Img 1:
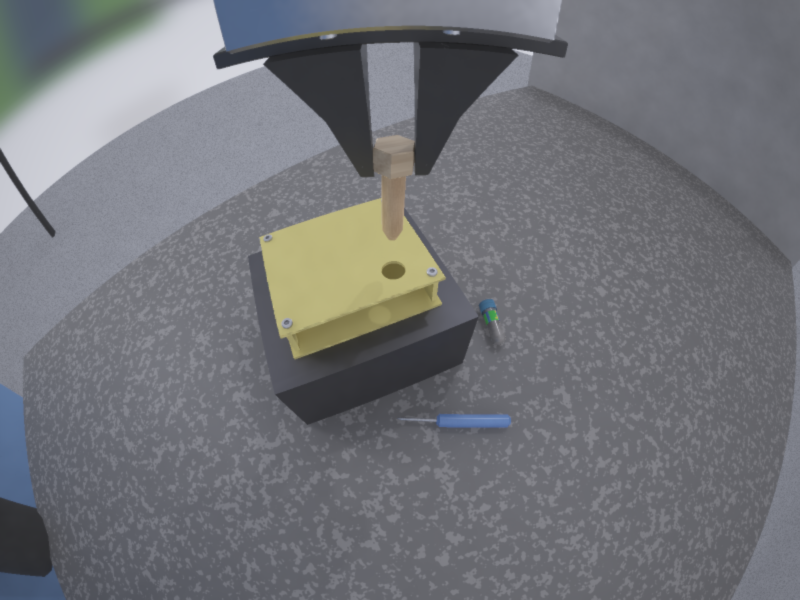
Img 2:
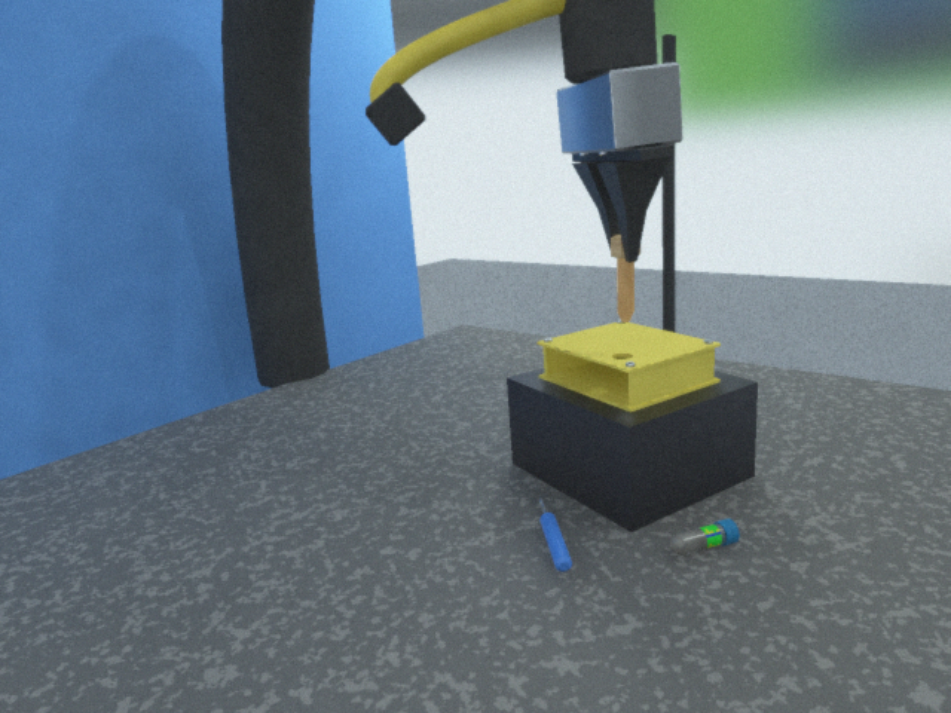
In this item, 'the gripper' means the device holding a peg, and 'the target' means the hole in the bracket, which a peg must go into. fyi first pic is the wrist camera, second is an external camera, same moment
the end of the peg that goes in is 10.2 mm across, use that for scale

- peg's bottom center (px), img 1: (392, 237)
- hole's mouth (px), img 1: (393, 270)
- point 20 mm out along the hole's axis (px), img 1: (392, 243)
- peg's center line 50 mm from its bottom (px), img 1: (394, 147)
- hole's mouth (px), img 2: (622, 356)
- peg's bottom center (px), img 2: (625, 321)
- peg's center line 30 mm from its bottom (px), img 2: (625, 272)
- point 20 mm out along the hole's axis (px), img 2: (621, 324)
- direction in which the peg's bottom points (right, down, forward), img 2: [0.06, 0.94, 0.33]
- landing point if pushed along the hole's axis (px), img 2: (626, 355)
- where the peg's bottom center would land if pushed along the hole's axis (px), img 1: (393, 266)

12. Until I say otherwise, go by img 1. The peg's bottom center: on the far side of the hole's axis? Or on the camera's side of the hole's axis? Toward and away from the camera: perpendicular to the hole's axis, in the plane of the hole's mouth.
far side

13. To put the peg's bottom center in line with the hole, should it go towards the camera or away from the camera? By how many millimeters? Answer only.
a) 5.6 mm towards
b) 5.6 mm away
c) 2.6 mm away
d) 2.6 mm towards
d
